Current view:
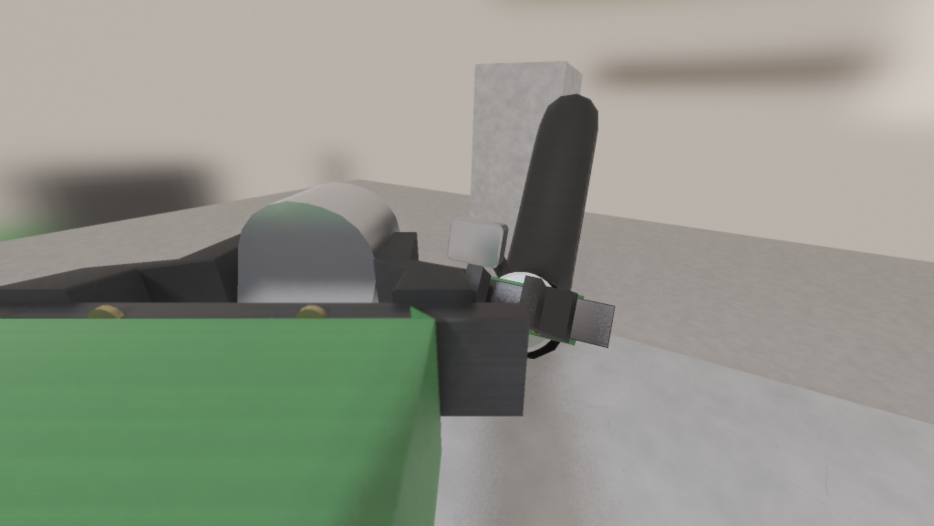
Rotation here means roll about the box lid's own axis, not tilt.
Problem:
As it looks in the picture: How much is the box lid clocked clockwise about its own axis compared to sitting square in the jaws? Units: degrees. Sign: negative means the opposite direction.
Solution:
16
